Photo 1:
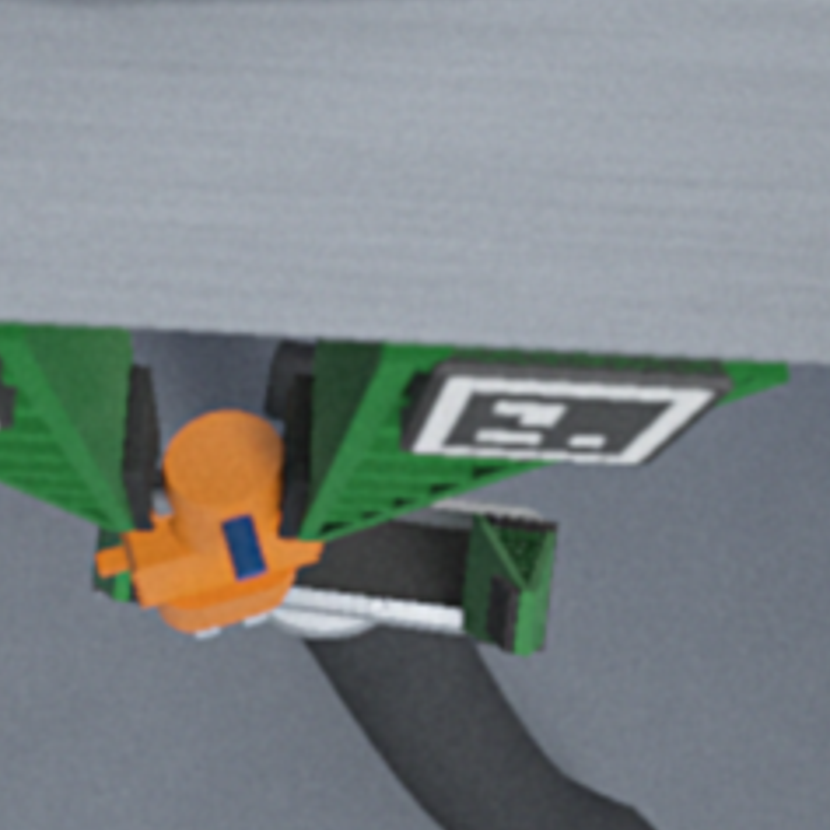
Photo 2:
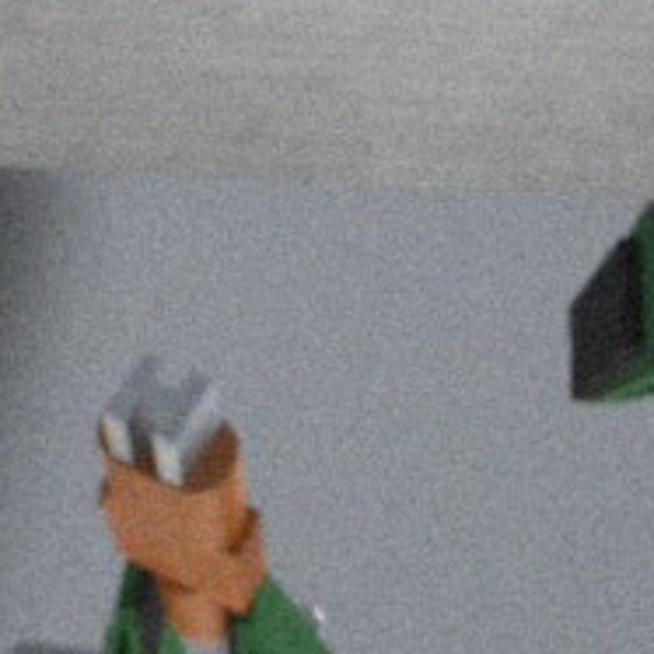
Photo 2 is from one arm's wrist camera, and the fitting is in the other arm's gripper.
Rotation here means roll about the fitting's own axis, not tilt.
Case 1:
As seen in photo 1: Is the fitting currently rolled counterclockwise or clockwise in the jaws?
counterclockwise

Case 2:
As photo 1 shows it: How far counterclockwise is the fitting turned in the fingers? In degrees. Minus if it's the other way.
19

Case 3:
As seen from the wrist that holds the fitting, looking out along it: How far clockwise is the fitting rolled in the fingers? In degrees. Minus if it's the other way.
-19
